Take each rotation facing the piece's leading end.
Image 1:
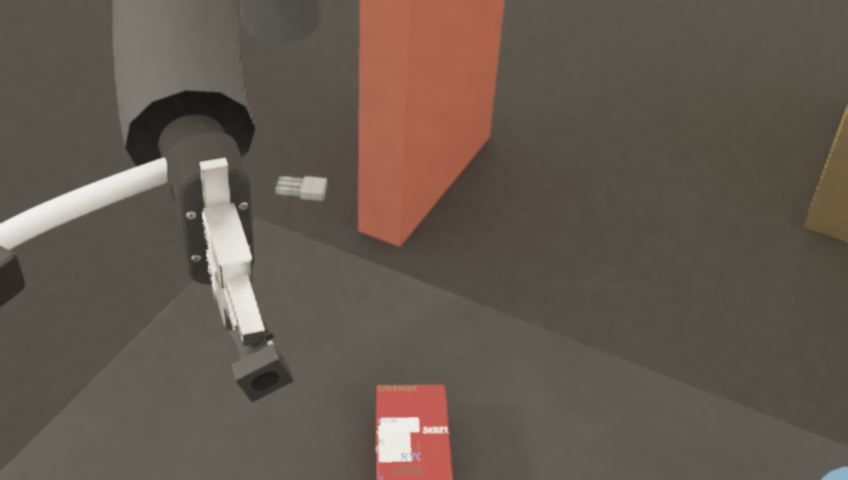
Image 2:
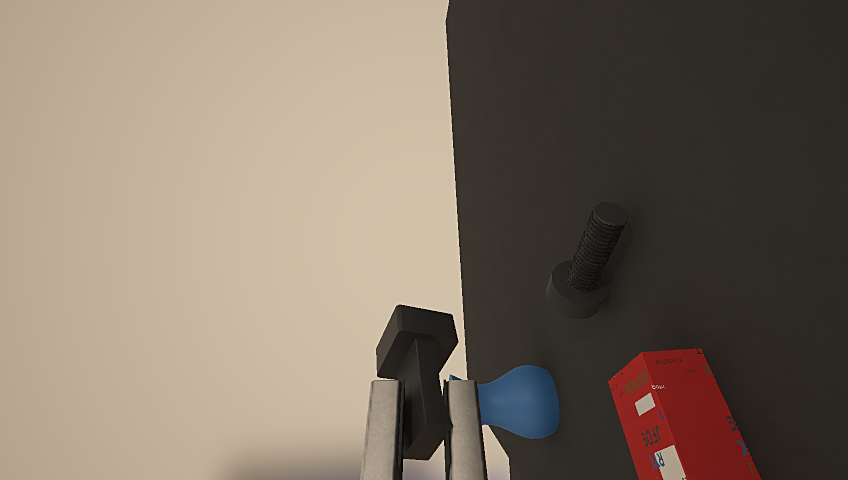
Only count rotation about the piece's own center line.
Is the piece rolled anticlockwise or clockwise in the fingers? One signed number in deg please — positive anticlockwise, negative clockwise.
21.0
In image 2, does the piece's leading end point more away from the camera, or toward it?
away
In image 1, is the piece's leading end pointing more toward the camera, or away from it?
toward
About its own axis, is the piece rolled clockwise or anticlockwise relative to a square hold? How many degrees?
21.0 degrees anticlockwise
